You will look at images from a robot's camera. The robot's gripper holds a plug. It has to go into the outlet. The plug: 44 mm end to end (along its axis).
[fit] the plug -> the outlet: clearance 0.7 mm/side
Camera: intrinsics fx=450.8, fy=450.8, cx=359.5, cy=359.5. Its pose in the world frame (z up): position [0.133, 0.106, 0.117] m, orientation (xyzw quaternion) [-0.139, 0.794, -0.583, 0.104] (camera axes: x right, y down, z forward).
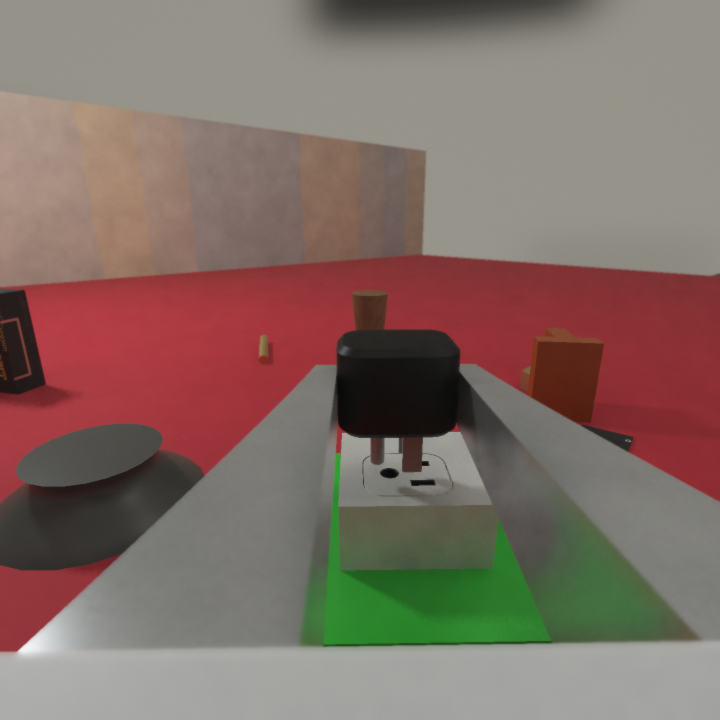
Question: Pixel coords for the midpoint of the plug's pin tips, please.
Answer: [394, 461]
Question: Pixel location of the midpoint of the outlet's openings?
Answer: [405, 472]
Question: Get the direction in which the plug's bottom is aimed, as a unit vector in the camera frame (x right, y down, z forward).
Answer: [0.01, 0.95, 0.30]
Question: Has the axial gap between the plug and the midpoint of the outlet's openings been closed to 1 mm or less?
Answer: No
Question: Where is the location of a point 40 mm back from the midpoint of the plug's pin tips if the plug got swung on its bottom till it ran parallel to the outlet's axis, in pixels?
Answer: [397, 349]
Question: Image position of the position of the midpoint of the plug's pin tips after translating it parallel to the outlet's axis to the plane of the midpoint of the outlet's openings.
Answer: [394, 480]
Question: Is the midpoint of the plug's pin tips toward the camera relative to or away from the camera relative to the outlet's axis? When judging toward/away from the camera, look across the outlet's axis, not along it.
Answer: Toward
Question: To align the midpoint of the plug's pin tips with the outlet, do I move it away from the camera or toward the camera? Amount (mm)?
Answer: Away, 5.5 mm
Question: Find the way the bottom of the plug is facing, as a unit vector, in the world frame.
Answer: [0.00, 0.00, -1.00]
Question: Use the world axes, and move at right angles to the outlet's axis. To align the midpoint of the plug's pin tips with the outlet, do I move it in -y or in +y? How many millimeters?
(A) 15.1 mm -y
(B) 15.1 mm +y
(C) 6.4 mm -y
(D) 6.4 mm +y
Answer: C
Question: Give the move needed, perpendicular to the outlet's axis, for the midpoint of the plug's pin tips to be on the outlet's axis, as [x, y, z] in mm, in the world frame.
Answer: [-2.6, -6.4, 0.0]
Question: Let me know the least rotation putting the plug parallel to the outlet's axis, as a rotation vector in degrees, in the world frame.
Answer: [0, 0, 0]
